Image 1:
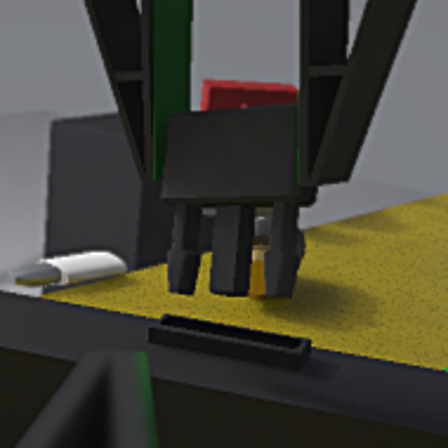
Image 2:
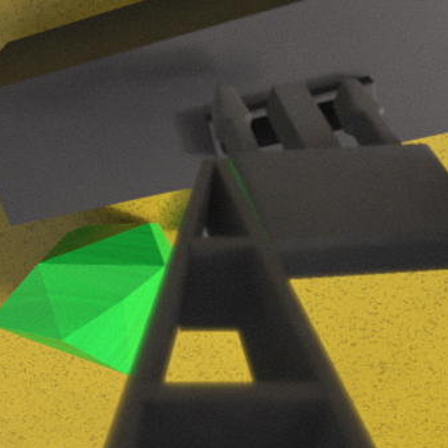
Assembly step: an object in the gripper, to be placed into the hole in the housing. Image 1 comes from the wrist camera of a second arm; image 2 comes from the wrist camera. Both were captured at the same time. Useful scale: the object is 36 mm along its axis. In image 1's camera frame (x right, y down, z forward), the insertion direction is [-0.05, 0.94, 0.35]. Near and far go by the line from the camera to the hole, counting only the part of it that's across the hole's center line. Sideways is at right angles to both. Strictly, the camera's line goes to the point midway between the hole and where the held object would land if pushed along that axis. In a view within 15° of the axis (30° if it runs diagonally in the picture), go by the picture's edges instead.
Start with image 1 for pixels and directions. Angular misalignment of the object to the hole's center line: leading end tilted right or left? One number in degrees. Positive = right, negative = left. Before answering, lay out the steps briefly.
Leading end at (228, 295)
30 mm back along its center line: (242, 141)
If it were straight, that would be at (244, 141)
The difference has a component of 2.9 px left
At about 5.32 px/mm, that's 2.9 / 5.32 = 0.5 mm
Its tail end leans asin(0.5 / 30) = 1° that way, so its leading end points right
=> 1
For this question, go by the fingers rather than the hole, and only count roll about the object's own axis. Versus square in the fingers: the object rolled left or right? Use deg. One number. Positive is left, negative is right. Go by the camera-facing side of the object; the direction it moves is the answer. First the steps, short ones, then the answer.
Across its leading end, its midline runs from (175, 293) to (285, 297)
Square in the fingers, that would run from (175, 293) to (284, 297)
So it's rolled about 0°
=> 0
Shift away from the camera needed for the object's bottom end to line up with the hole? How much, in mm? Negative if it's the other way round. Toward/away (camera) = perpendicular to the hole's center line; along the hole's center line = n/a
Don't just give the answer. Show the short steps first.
Image 1: leading end at (228, 295), hole at (230, 331)
Image 2: leading end at (283, 95), hole at (292, 125)
Let g be the gap along the axis, d the offset away from image 1's camera, and s the offset to the right in image 1
s ≈ -1.2 mm
In image 1 it looks 7.0 mm out along the axis: 0.95 g + 0.32 d = 7.0
In image 2 it looks -5.5 mm out along the axis: 0.43 g + 0.9 d + 0.03 s = -5.5
Solving: g = 11.2 mm, d = -11.4 mm
=> 11.4
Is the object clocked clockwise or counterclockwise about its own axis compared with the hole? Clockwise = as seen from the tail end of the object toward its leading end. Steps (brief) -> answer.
Across its leading end, its midline runs from (175, 293) to (285, 297)
Matched to the hole, that would run from (166, 291) to (292, 299)
So it's rolled about 19° clockwise
=> Clockwise
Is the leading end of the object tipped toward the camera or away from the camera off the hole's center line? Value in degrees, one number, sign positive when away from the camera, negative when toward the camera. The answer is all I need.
-21
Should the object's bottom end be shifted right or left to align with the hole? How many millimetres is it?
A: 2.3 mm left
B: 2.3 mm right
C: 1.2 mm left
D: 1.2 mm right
D
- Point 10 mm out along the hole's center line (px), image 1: (235, 285)
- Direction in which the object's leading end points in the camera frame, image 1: [-0.09, 1.00, -0.01]
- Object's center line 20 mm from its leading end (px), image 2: (326, 175)
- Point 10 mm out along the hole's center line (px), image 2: (302, 146)
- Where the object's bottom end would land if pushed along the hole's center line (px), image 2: (273, 75)
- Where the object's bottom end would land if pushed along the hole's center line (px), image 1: (222, 349)
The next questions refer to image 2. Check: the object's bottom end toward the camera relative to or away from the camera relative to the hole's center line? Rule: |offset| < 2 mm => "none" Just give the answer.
Toward
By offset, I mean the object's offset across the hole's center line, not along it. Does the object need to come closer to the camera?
No.
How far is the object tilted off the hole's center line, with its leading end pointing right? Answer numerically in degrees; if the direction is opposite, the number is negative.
-2
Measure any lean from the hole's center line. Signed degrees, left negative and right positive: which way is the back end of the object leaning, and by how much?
+2°
